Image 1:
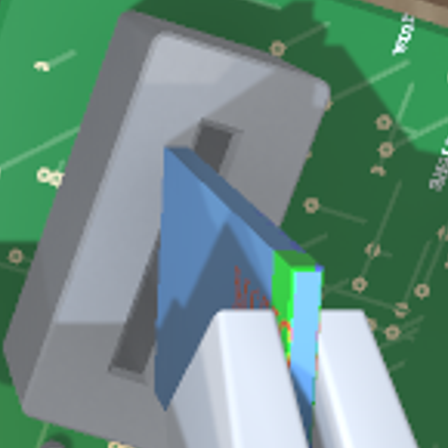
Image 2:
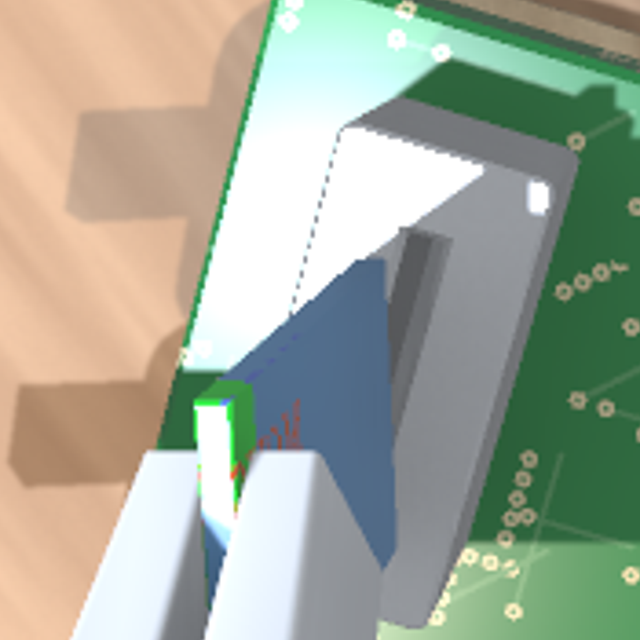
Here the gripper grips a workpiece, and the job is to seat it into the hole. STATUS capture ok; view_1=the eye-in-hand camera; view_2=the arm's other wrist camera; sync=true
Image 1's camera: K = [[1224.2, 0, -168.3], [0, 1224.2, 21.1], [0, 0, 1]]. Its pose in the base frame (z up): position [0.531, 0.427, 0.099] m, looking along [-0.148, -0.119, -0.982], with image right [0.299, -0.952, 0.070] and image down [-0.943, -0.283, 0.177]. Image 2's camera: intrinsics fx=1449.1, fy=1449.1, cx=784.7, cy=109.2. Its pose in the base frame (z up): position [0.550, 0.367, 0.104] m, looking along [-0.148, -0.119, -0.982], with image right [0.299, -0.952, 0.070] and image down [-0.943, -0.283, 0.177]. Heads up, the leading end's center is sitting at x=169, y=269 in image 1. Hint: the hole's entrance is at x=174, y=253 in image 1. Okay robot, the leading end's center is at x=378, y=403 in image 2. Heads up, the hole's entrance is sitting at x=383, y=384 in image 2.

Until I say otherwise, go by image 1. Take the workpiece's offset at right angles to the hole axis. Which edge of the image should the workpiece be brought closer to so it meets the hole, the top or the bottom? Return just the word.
top
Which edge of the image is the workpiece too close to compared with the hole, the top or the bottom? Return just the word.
bottom
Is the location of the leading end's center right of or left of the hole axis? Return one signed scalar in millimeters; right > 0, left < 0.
0
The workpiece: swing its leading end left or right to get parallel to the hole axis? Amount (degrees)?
0 deg
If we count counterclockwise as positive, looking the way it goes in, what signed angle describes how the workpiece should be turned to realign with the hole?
-17°
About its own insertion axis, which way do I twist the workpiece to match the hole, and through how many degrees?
Clockwise, through 17 degrees.
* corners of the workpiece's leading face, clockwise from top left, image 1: x=163, y=145, x=186, y=145, x=175, y=390, x=153, y=390
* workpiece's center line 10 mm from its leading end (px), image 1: x=201, y=311
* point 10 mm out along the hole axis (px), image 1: x=206, y=294
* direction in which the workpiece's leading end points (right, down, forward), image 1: [0.00, -0.16, 0.99]
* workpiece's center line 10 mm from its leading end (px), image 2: x=340, y=452
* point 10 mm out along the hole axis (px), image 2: x=345, y=432
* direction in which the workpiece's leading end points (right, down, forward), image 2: [0.00, -0.16, 0.99]
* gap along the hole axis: 0 mm
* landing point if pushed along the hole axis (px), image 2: x=379, y=403
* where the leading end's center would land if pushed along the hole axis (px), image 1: x=169, y=269
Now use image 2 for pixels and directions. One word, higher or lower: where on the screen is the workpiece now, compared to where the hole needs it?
lower
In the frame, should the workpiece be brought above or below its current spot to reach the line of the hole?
Above
